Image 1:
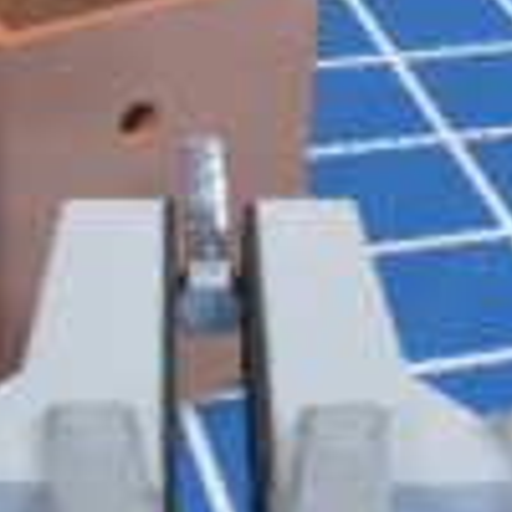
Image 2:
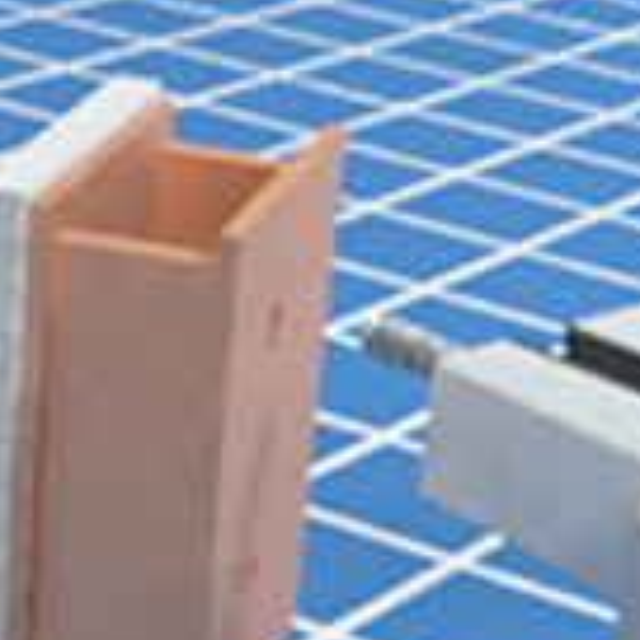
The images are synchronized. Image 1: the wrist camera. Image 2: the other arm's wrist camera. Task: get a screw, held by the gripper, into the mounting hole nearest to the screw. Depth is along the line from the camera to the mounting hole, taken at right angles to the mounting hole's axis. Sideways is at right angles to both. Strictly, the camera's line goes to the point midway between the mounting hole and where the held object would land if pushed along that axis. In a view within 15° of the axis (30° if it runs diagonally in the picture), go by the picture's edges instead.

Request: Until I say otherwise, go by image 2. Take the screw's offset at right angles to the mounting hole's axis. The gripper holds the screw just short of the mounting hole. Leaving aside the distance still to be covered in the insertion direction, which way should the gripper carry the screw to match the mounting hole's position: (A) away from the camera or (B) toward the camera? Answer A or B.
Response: B
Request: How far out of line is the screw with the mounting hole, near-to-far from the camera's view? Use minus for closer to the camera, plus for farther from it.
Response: +2.1 mm
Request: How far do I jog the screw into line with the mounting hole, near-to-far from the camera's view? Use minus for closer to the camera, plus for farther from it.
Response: -2.1 mm
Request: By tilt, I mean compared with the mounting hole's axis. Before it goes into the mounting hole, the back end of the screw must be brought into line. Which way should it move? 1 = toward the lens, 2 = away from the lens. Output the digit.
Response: 2
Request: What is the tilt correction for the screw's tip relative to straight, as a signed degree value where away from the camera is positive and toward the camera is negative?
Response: -30.2°
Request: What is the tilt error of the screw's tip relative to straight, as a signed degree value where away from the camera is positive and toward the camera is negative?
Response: +30.2°
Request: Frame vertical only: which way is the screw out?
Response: Toward the top
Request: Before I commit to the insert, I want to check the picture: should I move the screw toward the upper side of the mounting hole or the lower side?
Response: Move it toward the lower side in the picture.
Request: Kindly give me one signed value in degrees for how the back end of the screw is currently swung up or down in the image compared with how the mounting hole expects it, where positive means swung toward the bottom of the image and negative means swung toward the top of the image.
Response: +9.8°
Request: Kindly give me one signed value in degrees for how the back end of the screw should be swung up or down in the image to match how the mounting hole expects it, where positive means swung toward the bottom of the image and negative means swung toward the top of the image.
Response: -9.8°
